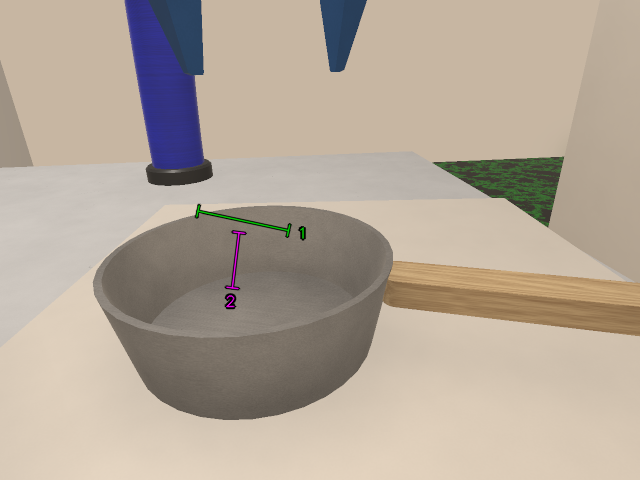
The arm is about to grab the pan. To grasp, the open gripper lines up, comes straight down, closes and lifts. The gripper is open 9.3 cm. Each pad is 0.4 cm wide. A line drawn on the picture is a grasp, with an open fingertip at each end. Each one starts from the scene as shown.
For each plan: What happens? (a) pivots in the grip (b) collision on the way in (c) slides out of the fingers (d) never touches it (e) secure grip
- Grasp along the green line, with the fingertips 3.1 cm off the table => b
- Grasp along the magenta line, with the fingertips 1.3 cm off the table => a
